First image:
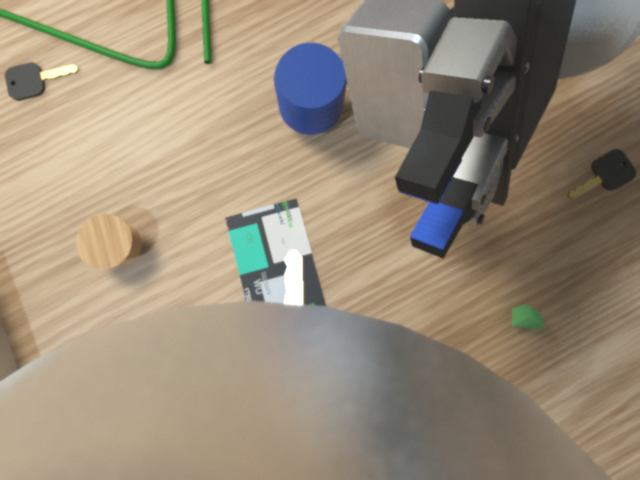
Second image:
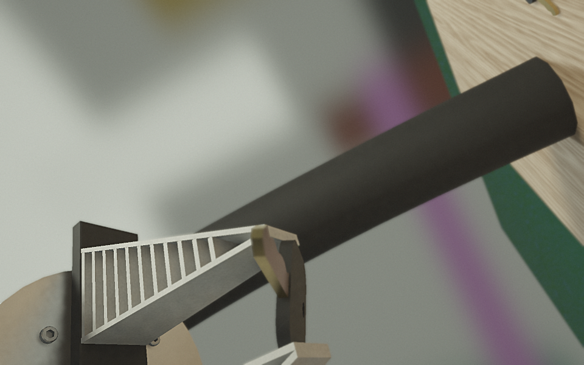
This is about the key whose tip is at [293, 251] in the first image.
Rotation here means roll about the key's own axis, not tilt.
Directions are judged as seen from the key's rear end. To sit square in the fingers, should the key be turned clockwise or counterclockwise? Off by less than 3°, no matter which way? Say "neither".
clockwise
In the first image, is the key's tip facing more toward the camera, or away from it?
away
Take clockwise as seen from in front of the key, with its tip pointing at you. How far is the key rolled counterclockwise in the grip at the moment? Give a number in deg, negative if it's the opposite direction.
-16
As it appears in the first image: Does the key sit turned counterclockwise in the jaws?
yes
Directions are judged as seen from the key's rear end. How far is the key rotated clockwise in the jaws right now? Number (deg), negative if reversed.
-16
